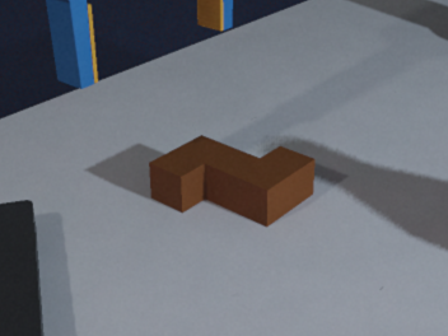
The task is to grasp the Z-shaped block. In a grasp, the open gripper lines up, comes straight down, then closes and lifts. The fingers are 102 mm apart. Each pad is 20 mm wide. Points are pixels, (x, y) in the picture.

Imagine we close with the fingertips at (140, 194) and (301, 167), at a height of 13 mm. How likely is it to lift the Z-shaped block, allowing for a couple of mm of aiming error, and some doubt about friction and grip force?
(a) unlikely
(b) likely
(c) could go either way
c
